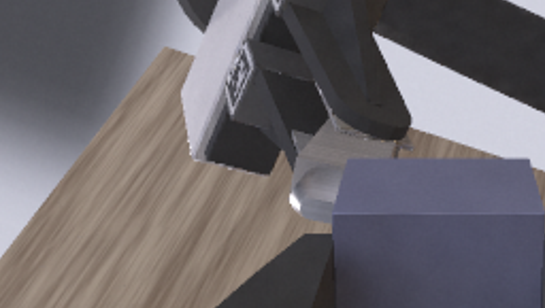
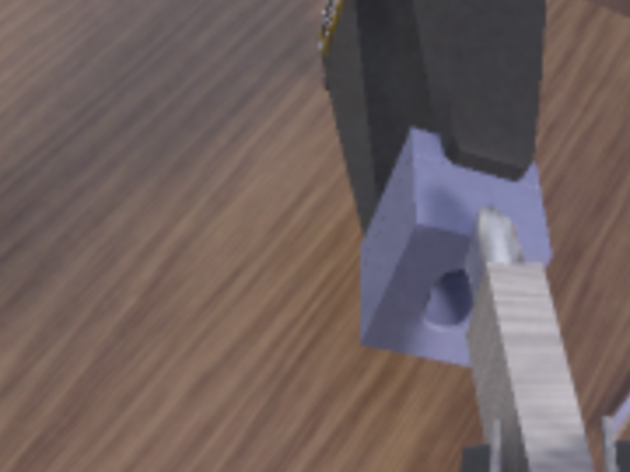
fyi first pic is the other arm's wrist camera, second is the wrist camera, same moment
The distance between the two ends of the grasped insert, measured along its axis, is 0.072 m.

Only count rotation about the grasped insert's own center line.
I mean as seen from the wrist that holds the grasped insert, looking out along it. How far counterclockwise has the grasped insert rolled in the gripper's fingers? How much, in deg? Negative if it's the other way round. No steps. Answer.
-15

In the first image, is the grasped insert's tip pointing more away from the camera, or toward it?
Toward

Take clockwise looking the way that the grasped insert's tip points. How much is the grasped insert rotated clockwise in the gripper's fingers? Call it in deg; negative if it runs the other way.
15
